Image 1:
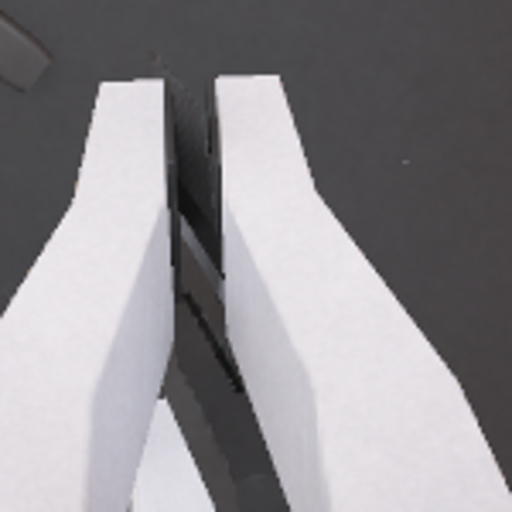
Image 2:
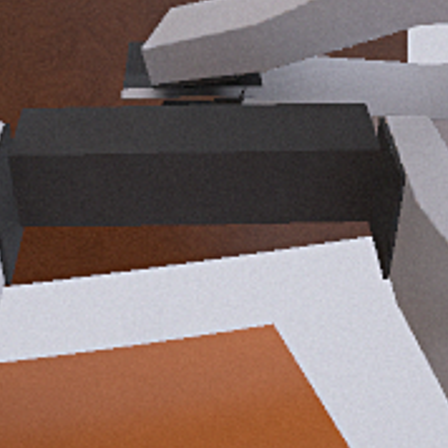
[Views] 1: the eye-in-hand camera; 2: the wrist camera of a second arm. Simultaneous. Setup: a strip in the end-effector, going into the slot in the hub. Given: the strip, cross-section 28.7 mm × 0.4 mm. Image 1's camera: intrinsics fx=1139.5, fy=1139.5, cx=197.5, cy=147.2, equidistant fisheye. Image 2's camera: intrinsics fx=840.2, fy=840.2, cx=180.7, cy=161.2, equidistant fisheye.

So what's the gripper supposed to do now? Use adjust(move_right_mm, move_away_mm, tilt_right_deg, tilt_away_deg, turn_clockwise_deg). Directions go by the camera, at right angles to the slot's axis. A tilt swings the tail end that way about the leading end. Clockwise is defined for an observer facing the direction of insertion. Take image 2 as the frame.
adjust(0.1, 0.3, 0, 0, 0)

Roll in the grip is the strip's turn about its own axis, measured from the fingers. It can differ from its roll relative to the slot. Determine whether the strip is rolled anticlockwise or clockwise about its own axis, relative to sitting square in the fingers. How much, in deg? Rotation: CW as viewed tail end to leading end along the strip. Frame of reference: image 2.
Anticlockwise, 13.2°

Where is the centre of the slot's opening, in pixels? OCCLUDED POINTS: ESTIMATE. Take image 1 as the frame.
(211, 337)

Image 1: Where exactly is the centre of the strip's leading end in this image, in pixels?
(199, 260)

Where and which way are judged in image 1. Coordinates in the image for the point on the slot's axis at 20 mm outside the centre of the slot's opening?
(193, 205)

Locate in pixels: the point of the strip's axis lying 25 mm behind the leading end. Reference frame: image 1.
(174, 81)

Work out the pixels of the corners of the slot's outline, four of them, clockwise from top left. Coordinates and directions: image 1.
(182, 292), (190, 291), (245, 389), (237, 392)

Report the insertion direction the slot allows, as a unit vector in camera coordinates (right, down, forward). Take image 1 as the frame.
[0.12, 0.93, 0.36]

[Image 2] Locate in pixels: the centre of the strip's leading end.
(192, 98)

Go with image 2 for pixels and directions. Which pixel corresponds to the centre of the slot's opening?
(193, 131)

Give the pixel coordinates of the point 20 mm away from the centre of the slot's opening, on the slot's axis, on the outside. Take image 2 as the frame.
(193, 80)

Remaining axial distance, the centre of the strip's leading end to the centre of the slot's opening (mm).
12.0 mm

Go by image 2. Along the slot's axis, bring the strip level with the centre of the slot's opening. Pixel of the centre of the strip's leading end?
(193, 130)

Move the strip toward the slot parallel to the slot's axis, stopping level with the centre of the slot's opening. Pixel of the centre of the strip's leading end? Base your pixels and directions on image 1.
(209, 337)
